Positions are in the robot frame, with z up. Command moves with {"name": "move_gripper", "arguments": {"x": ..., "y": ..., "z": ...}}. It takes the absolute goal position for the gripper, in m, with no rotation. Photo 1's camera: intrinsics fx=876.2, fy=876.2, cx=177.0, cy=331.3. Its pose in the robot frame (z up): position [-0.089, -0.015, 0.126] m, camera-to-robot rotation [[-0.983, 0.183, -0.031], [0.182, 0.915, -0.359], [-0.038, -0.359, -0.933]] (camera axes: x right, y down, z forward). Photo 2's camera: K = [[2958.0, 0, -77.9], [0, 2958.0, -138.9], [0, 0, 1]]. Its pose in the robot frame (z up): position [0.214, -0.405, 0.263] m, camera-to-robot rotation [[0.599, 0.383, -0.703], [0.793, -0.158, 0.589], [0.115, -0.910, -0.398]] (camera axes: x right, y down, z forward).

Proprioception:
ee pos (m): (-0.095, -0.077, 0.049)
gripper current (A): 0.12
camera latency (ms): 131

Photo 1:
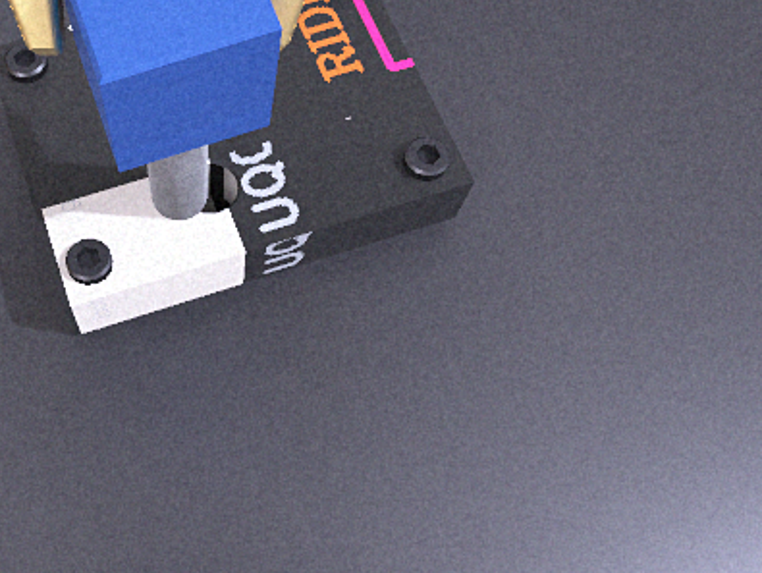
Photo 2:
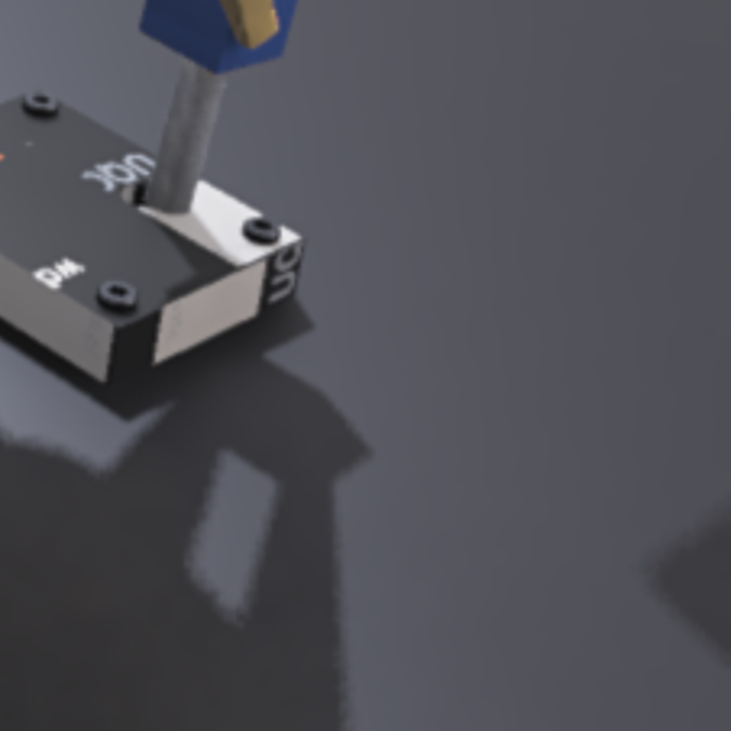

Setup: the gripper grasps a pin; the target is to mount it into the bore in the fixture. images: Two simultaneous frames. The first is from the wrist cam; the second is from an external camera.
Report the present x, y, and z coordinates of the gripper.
(-0.095, -0.077, 0.049)
